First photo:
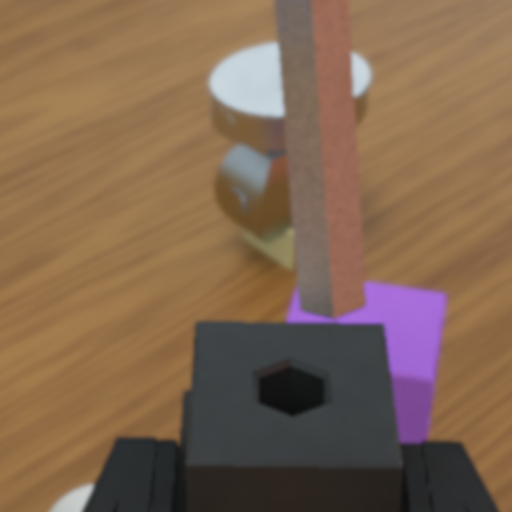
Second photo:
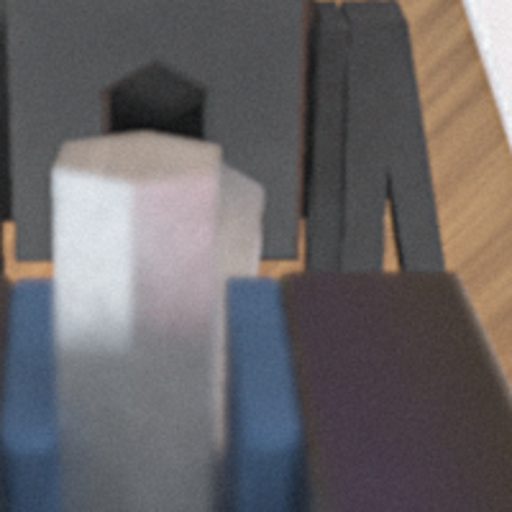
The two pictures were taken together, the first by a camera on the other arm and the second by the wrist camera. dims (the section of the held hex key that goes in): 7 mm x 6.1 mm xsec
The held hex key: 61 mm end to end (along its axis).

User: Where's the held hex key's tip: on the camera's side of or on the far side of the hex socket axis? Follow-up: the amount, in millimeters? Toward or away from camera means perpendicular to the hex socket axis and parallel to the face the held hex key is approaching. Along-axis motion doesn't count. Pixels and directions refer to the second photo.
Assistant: far side, 2 mm
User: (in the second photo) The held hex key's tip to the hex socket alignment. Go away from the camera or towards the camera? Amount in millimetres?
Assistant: towards, 2 mm
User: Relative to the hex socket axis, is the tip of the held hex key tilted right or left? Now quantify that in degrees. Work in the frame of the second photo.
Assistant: right, 5 deg
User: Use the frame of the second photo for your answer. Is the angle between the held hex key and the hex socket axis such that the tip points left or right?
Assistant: right
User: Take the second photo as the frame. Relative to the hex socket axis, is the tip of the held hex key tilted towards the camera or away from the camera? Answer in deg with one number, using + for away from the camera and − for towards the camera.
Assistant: 6
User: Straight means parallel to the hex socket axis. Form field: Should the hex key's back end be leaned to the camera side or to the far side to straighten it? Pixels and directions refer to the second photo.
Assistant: The back end should be leaned 6° to the far side.
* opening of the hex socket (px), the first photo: [291, 386]
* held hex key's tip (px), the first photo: [332, 301]
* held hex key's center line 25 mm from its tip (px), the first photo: [314, 50]
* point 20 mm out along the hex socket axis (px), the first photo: [297, 216]
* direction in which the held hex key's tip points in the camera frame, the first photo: [0.09, 0.90, 0.42]
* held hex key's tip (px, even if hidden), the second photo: [214, 209]
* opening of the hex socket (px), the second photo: [157, 120]
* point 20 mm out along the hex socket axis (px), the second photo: [162, 238]
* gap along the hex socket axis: 12 mm
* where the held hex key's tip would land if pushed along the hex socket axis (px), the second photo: [207, 143]
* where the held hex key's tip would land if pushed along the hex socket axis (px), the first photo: [327, 398]
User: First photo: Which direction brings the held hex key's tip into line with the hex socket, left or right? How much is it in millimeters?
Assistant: left, 4 mm
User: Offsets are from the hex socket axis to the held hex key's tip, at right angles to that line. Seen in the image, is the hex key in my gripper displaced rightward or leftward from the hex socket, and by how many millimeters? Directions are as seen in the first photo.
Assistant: Rightward, 4 mm
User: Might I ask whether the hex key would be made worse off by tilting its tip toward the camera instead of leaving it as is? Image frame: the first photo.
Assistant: Yes
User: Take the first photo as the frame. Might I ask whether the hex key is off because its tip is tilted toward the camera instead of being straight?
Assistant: Yes
